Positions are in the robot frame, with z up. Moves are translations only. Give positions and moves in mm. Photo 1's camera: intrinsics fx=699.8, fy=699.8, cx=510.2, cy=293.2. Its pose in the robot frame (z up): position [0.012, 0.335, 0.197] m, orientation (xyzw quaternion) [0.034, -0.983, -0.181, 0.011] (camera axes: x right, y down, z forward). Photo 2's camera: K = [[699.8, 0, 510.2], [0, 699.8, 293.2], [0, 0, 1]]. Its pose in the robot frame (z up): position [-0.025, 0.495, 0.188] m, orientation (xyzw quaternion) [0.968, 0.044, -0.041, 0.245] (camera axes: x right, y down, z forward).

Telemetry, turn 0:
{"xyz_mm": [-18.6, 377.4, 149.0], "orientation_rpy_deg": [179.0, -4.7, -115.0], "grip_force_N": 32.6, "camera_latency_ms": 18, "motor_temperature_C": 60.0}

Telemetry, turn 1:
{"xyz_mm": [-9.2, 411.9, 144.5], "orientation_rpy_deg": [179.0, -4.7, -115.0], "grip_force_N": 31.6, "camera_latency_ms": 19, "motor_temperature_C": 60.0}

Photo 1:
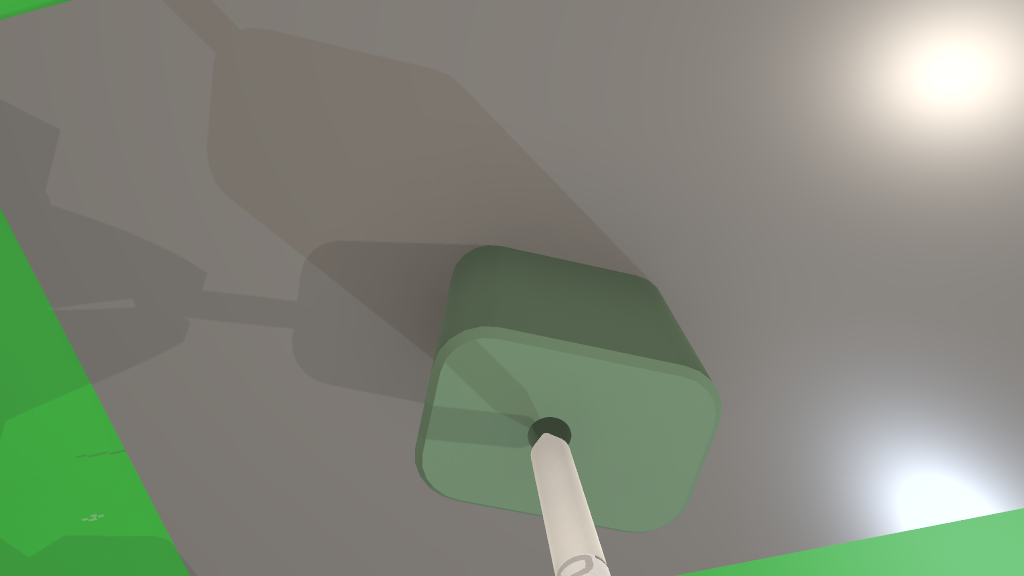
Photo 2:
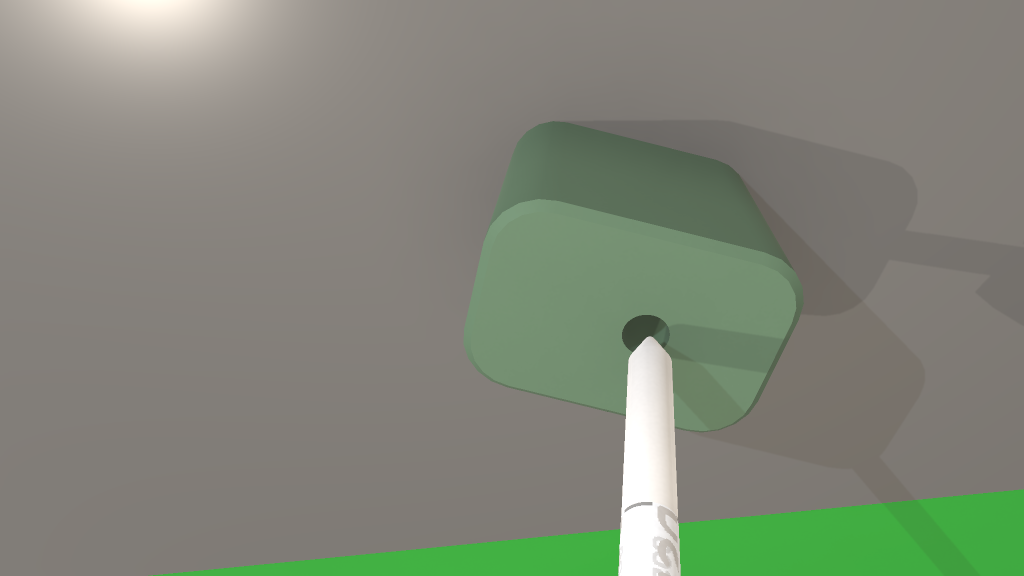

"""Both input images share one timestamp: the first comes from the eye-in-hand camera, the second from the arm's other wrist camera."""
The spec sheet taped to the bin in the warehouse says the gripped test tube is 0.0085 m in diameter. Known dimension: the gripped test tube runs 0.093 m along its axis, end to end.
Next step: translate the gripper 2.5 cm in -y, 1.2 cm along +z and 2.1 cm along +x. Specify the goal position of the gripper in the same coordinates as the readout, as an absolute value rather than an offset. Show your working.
Now at [-9.2, 411.9, 144.5]
Move by [21.0, -25.0, 12.0]
x: -9.2 + 21.0 = 11.8
y: 411.9 - 25.0 = 386.9
z: 144.5 + 12.0 = 156.5
Final answer: [11.8, 386.9, 156.5]
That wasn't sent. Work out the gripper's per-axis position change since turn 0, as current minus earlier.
[9.4, 34.5, -4.5]
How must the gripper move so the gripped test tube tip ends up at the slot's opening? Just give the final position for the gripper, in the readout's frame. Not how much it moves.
[-10.1, 412.3, 143.2]
